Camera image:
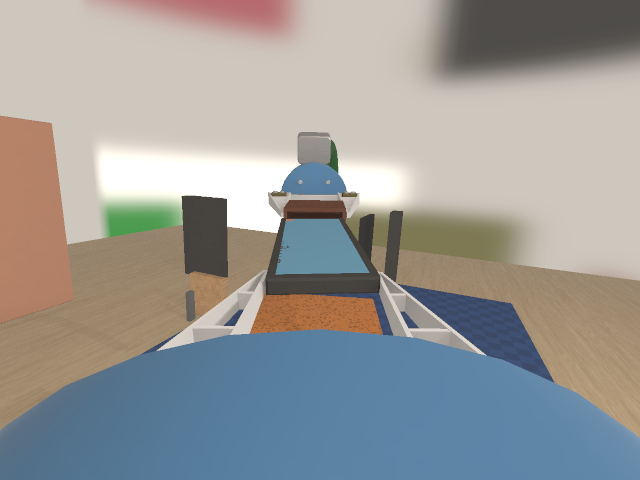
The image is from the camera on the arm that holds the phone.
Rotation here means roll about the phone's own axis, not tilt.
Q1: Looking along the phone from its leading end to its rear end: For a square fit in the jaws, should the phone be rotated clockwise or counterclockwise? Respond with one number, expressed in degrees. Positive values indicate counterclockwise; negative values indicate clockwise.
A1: 0

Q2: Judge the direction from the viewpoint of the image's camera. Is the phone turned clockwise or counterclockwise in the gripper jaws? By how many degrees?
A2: 0 degrees
